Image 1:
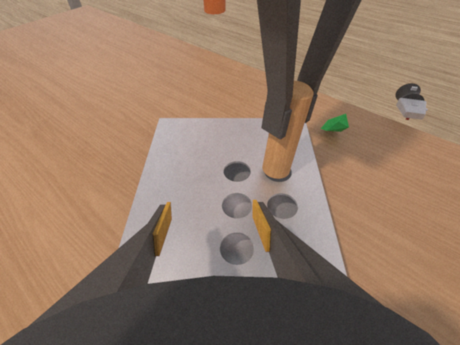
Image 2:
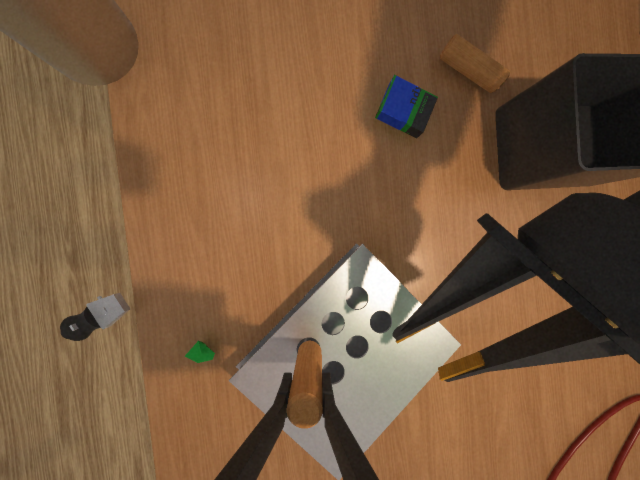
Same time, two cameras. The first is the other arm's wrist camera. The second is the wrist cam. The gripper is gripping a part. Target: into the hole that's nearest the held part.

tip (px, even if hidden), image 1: (275, 170)
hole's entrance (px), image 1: (277, 171)
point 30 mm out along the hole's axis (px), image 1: (283, 143)
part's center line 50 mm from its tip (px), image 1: (289, 115)
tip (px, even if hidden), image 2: (309, 351)
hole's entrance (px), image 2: (308, 349)
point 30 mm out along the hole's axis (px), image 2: (310, 368)
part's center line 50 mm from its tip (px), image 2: (306, 389)
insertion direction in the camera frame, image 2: [-0.09, 0.00, 1.00]
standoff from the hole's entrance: 0.0009 m
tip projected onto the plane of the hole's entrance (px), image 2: (309, 350)
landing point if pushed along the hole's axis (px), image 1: (275, 171)

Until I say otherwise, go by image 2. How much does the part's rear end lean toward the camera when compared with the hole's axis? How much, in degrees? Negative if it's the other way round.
0.5

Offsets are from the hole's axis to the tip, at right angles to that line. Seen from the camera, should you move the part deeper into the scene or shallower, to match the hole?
Shallower

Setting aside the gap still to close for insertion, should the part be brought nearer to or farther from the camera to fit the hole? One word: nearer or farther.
nearer

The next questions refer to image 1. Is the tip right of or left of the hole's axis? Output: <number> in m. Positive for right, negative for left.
-0.0020
